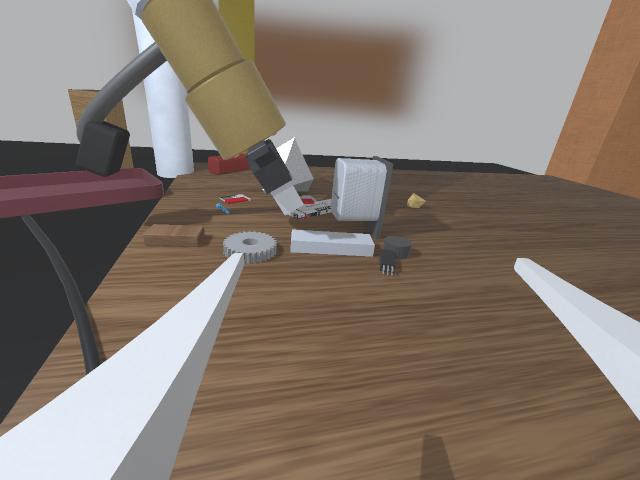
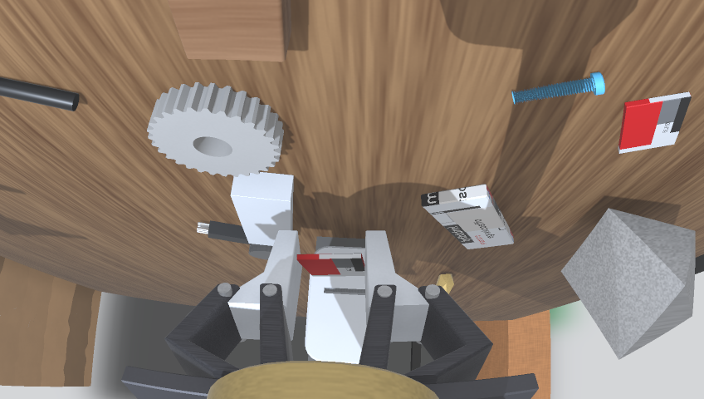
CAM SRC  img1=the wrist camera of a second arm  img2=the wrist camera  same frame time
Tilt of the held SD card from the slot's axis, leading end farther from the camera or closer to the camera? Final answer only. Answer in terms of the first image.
Farther
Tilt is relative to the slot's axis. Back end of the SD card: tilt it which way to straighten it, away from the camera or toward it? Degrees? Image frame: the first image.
Away from the camera, 5°
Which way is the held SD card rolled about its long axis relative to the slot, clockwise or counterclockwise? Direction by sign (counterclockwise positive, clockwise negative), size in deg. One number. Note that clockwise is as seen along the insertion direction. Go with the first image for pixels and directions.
3
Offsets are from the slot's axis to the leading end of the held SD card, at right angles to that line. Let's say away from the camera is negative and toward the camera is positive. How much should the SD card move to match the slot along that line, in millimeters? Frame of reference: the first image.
-2.7 mm
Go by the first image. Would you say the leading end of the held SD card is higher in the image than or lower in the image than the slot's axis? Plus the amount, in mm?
Lower, 5.2 mm
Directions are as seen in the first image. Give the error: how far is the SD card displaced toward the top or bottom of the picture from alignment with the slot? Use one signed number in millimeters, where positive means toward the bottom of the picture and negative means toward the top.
+5.2 mm
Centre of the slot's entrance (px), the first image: x=336, y=195
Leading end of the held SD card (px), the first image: x=314, y=199
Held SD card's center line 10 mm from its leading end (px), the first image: x=304, y=199
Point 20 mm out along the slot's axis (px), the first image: x=317, y=194
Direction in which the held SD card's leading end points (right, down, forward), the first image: [0.96, -0.05, 0.29]
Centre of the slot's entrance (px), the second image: x=348, y=291
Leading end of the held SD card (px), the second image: x=339, y=274
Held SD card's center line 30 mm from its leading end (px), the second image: x=329, y=257
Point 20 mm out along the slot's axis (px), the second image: x=348, y=284
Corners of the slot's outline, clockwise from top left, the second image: x=324, y=287, x=373, y=289, x=373, y=295, x=323, y=293
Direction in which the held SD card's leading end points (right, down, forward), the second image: [0.09, 0.38, 0.92]
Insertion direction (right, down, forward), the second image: [0.00, 0.37, 0.93]
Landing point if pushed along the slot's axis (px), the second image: x=341, y=282
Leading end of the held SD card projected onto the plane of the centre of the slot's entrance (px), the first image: x=336, y=200
